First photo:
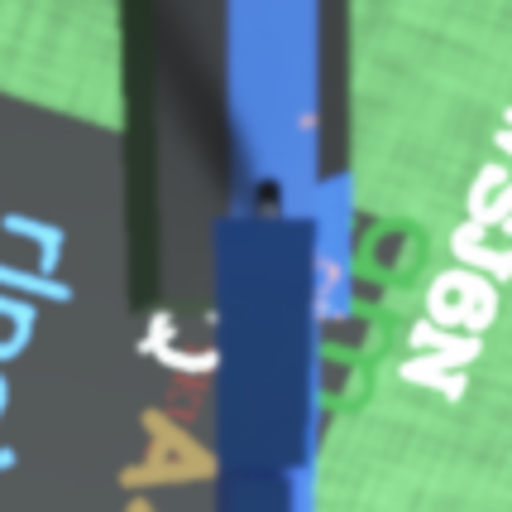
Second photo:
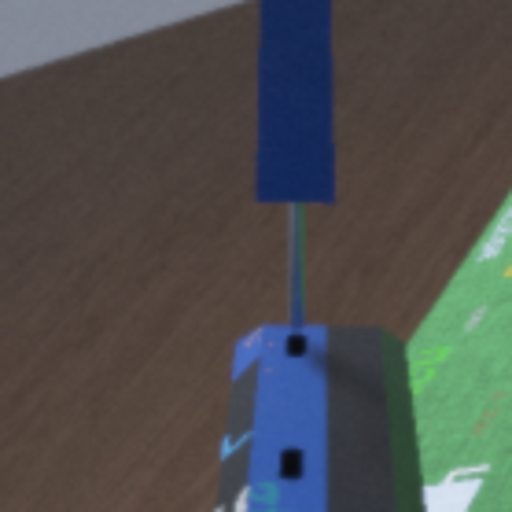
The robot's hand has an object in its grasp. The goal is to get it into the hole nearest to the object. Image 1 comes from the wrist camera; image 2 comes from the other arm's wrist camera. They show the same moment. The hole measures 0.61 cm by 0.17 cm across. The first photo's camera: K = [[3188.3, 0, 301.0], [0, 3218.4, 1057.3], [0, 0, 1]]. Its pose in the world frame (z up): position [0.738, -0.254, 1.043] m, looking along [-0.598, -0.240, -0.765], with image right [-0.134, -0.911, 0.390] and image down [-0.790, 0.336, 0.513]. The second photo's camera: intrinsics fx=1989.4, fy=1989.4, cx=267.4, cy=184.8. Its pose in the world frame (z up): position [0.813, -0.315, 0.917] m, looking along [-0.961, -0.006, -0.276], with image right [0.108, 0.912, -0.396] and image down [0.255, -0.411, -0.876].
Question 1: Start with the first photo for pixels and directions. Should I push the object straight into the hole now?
Yes. It's lined up and straight, so slide it straight in.
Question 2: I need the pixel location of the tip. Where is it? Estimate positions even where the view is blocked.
(268, 237)
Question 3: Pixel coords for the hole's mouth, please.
(269, 222)
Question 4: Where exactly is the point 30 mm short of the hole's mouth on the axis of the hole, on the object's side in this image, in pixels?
(265, 440)
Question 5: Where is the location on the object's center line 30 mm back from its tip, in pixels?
(264, 460)
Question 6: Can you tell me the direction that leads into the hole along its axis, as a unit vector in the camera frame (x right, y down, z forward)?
[0.00, -0.61, 0.79]
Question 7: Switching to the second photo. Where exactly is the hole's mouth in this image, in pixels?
(296, 345)
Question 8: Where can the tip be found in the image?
(297, 321)
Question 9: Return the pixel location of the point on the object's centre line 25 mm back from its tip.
(296, 22)
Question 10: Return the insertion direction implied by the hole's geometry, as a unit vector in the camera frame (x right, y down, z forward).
[0.00, 0.97, 0.24]
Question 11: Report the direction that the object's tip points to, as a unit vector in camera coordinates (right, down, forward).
[0.01, 0.97, 0.24]
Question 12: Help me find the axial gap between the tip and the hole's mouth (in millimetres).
2.0 mm
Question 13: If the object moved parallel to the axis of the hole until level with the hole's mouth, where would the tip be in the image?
(297, 344)
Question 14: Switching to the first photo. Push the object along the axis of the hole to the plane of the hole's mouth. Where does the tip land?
(268, 224)
